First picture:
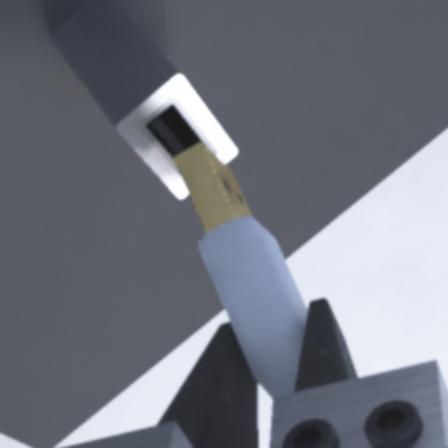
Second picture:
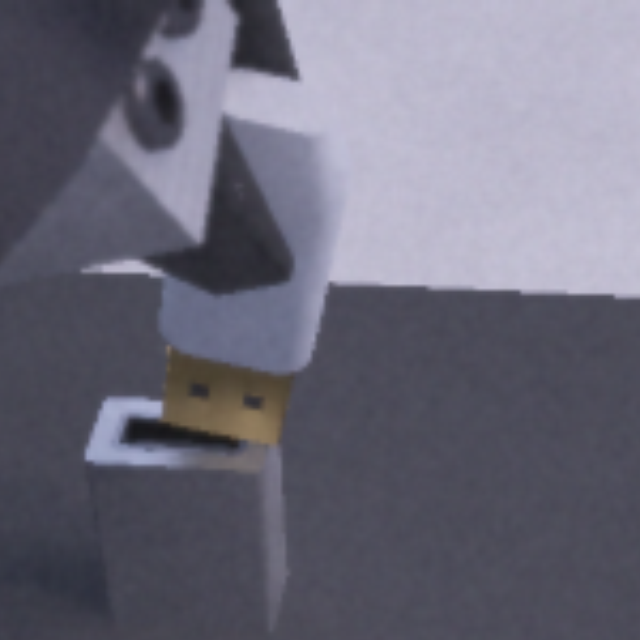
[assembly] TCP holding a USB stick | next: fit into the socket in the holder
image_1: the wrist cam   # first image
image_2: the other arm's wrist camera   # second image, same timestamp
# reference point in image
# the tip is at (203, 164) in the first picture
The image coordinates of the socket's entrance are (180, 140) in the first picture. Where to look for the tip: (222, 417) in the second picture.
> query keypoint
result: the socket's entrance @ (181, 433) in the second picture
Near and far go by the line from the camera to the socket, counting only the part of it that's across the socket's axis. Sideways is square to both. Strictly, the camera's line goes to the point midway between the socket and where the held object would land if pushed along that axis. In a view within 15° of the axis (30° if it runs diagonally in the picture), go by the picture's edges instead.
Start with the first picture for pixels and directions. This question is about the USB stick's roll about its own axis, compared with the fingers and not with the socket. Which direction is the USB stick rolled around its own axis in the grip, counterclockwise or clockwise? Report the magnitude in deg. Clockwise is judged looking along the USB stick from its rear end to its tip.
clockwise, 2 degrees
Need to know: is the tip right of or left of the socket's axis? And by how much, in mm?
right, 0.5 mm
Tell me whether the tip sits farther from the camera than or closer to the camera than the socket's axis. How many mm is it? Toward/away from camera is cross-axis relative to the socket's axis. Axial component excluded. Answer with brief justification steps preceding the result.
The first picture: tip at (203, 164), socket at (180, 140)
The second picture: tip at (222, 417), socket at (181, 433)
Let g be the gap along the axis, d the offset away from the first picture's camera, and s the offset to the right in the first picture
s ≈ 0.5 mm
In the first picture it looks 4.3 mm out along the axis: 0.72 g + 0.69 d = 4.3
In the second picture it looks 4.2 mm across the axis (right is positive): 0.96 d + 0.27 s = 4.2
Solving: g = 1.9 mm, d = 4.2 mm
Final answer: farther, 4.2 mm
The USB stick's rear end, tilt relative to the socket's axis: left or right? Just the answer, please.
left
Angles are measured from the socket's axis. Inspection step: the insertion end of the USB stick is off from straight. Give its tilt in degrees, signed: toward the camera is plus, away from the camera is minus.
14°
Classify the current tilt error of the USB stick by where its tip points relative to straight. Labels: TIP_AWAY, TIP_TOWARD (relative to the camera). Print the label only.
TIP_TOWARD
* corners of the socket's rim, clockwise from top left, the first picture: (144, 125), (172, 102), (213, 154), (187, 175)
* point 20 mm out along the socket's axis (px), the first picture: (255, 236)
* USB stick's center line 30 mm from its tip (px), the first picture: (289, 359)
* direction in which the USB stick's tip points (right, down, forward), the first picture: [-0.40, -0.89, 0.21]
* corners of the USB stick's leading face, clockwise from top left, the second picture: (167, 387), (284, 412), (278, 448), (159, 422)
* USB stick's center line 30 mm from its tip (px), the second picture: (263, 177)
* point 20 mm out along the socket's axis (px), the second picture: (160, 245)
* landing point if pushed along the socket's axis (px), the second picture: (224, 433)
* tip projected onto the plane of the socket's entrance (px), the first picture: (196, 156)
